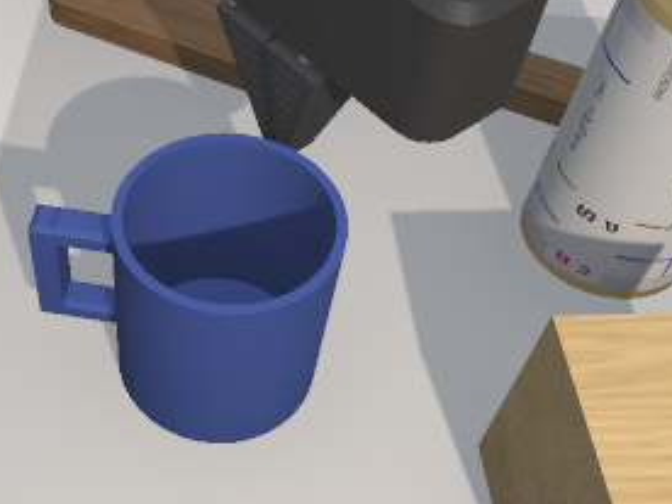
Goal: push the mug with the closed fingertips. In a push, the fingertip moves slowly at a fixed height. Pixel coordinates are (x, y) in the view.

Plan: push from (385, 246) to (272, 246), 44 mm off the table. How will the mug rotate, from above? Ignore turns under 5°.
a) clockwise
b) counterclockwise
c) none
b
